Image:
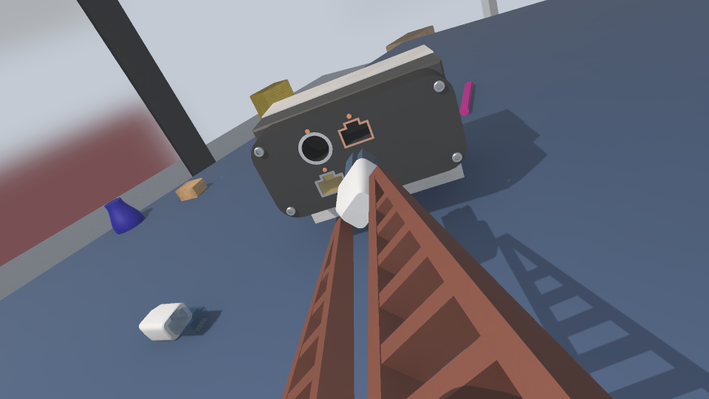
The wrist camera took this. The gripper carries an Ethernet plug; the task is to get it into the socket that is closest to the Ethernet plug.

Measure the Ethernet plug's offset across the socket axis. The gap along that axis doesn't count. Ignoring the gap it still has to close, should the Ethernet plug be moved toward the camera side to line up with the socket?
Yes
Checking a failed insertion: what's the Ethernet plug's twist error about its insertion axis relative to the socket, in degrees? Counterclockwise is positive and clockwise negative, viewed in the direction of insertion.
37°
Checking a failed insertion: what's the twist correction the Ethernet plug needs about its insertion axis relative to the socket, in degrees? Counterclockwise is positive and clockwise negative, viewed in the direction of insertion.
-37°
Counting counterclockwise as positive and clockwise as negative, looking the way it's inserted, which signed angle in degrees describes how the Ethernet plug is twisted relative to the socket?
37°
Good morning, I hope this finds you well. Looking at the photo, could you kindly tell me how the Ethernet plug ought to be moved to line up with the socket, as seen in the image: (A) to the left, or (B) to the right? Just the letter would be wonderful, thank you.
A
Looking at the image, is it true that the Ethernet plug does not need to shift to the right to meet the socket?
Yes
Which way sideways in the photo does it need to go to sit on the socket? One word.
left
